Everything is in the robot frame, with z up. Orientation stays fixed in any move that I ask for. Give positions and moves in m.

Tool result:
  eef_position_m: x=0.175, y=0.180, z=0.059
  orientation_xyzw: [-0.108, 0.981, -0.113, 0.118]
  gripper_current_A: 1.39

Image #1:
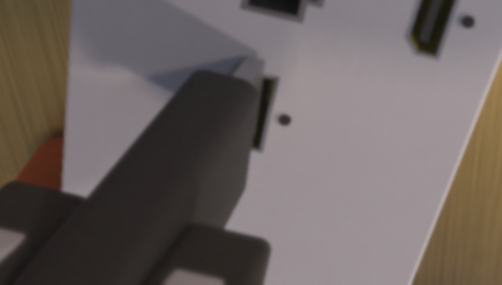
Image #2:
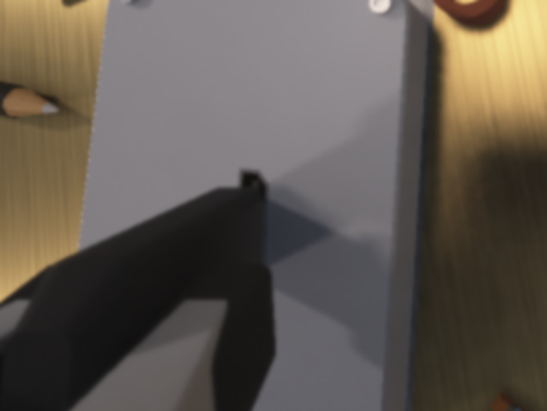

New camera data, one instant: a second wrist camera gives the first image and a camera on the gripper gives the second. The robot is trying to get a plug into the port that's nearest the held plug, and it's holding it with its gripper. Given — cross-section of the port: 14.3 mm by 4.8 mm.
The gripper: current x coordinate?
0.175 m
